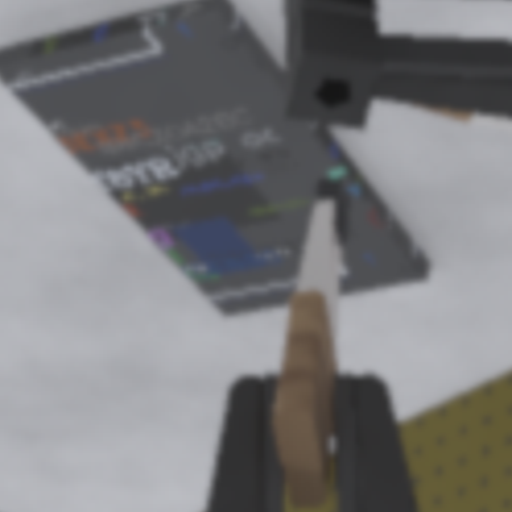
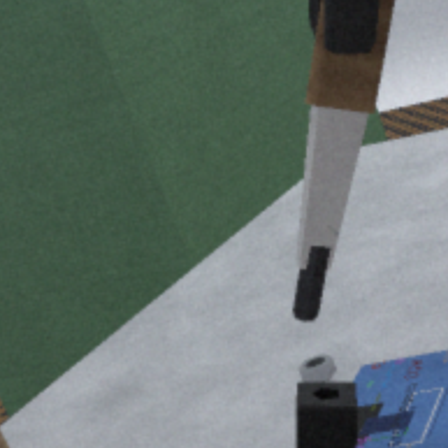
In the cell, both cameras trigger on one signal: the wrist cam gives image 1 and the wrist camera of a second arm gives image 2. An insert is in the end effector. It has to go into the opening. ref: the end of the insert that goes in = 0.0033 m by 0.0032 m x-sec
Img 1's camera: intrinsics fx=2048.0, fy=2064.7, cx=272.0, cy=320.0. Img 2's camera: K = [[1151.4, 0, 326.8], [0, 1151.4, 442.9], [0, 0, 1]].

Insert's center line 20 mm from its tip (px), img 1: (319, 298)
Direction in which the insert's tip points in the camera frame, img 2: [-0.17, 0.91, 0.38]
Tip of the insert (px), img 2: (304, 319)
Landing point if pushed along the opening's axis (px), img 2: (304, 394)
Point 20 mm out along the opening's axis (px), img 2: (327, 246)
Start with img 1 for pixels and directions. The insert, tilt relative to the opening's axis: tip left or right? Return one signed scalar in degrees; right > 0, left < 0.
4.1
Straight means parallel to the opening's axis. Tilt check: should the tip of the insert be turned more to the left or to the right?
left
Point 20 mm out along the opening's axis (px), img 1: (340, 228)
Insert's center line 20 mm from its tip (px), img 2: (331, 158)
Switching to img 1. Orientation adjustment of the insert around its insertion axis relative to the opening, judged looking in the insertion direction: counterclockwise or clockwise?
clockwise
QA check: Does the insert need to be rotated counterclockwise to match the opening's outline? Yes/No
No
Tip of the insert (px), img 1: (332, 187)
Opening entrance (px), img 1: (333, 93)
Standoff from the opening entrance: 10 mm
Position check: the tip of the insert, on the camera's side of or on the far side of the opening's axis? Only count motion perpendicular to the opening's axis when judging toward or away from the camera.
Far side
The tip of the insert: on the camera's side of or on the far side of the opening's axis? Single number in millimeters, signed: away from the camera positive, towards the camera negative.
3
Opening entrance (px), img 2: (326, 393)
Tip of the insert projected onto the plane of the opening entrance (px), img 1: (329, 119)
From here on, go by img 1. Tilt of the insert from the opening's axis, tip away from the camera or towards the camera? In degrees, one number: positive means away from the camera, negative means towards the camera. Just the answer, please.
10.8
